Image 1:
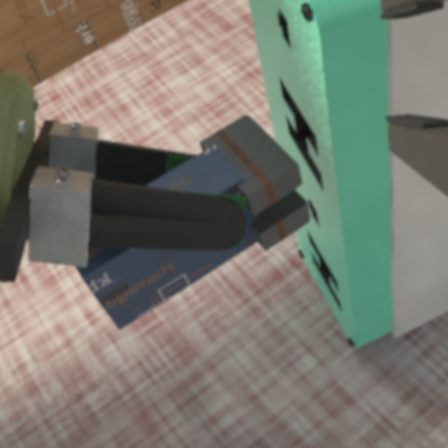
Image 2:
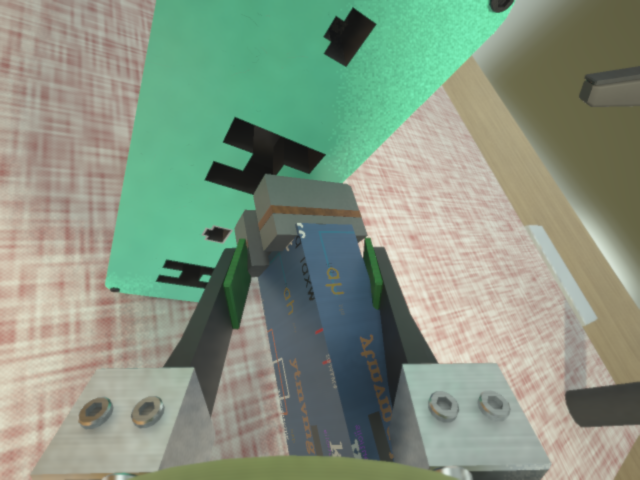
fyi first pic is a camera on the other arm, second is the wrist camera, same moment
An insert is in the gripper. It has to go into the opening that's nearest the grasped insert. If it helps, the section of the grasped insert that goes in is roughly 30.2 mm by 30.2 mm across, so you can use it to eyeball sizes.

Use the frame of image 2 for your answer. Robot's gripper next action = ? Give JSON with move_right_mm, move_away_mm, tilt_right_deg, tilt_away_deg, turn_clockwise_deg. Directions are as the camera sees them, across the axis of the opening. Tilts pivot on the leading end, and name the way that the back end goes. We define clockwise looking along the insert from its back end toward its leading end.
{"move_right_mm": -9.1, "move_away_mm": -4.1, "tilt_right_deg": -11, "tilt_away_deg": -5, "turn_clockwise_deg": 4}

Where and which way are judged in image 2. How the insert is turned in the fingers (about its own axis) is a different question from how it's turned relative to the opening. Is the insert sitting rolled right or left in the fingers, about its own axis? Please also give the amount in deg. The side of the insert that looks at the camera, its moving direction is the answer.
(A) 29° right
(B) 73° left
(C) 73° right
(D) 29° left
A

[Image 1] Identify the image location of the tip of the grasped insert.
(280, 167)

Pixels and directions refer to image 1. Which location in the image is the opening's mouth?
(301, 134)

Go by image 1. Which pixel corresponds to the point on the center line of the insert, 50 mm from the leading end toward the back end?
(155, 245)

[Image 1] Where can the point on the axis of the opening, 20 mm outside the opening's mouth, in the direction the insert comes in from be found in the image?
(249, 155)

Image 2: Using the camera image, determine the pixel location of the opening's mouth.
(263, 167)

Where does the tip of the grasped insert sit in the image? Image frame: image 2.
(290, 204)

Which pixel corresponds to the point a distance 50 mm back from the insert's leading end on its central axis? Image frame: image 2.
(327, 357)

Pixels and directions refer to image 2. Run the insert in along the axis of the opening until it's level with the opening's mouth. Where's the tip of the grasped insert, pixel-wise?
(289, 176)

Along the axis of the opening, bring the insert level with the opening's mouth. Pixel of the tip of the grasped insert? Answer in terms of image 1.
(313, 153)

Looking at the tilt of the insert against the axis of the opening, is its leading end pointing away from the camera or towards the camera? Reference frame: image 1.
Away

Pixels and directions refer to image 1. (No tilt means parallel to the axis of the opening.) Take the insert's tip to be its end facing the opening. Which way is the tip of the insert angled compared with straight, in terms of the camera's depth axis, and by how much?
Away from the camera, 8°
